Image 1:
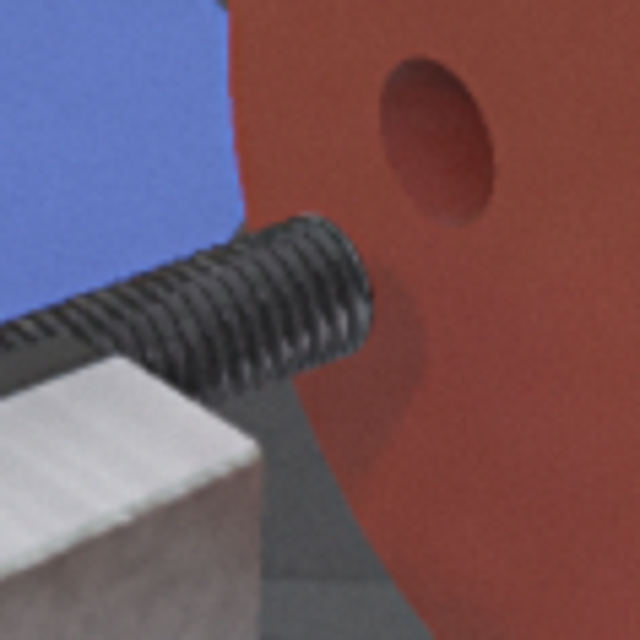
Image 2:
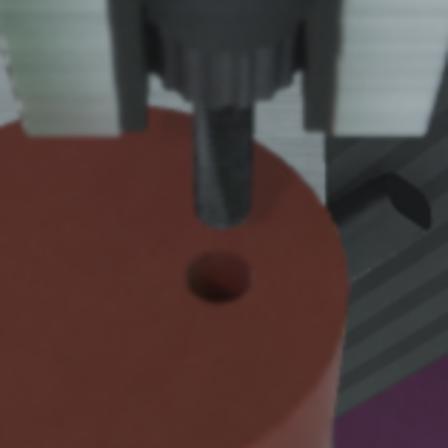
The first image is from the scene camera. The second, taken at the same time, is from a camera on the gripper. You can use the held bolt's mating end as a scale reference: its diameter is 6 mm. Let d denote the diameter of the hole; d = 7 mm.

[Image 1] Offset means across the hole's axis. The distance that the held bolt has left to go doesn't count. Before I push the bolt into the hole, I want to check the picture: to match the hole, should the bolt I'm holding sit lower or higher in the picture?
higher
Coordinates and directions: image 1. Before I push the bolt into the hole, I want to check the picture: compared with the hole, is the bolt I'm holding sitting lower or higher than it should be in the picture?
lower
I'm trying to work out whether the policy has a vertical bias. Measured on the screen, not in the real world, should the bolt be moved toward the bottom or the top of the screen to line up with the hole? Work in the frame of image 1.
Top
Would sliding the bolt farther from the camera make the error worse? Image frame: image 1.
Yes
